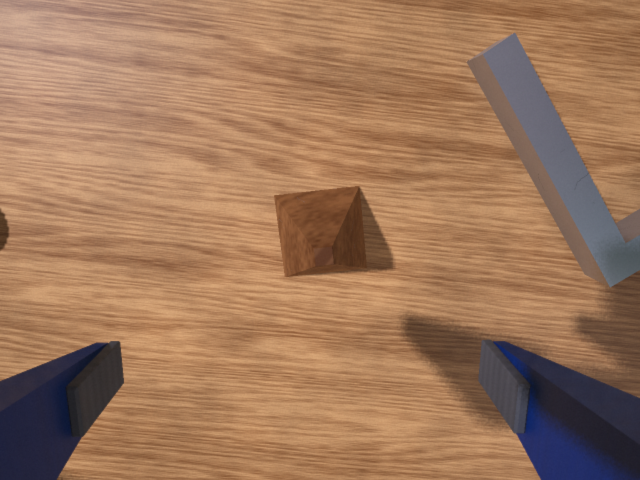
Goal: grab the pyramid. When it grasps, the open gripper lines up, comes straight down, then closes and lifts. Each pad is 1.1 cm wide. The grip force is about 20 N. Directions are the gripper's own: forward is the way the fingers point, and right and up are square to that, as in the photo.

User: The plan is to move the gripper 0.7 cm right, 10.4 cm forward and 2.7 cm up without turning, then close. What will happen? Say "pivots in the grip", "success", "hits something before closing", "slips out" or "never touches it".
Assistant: never touches it

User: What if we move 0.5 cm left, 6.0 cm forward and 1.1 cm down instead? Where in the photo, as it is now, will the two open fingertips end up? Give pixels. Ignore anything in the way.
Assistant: (178, 310) and (405, 309)

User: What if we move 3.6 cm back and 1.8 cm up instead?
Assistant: (12, 366) and (575, 364)

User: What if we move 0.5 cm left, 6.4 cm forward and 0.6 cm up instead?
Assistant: (177, 262) and (404, 262)

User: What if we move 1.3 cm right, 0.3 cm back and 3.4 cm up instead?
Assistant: (163, 219) and (558, 220)

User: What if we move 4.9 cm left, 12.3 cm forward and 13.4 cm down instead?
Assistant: (143, 478) and (292, 477)
